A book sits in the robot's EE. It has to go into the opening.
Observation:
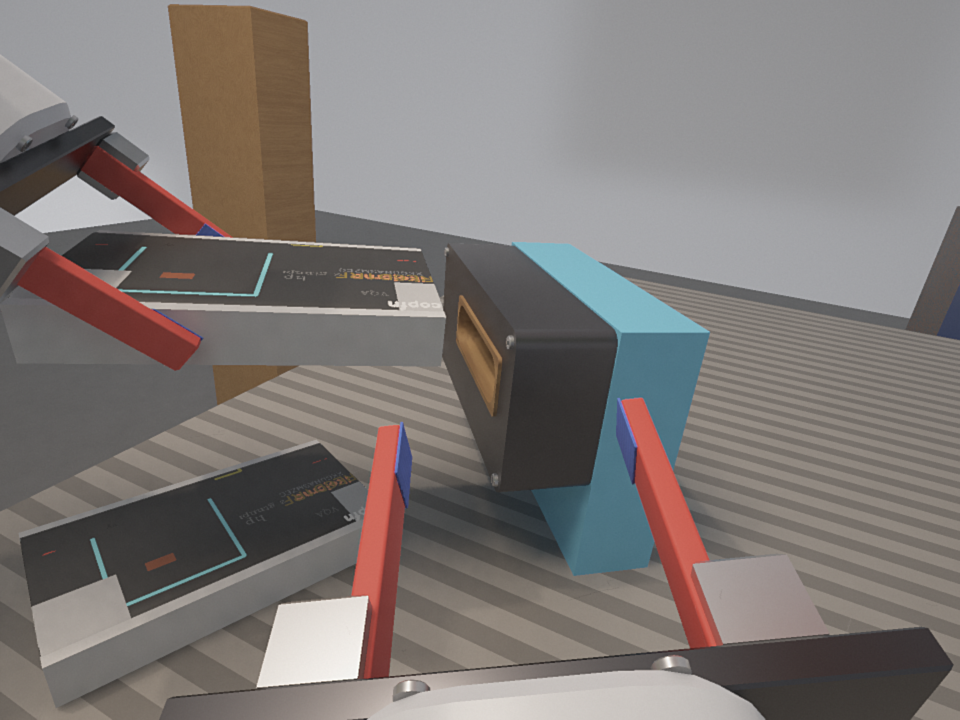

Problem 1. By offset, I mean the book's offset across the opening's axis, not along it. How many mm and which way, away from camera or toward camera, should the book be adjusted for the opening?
28.4 mm away from the camera.
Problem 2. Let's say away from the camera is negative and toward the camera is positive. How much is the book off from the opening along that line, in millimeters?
+28.4 mm
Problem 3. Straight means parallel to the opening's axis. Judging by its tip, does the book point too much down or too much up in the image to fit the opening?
down
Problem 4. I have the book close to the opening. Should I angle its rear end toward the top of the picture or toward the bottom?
Bottom
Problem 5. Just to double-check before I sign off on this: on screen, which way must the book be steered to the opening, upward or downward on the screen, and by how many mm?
Downward, 21.7 mm
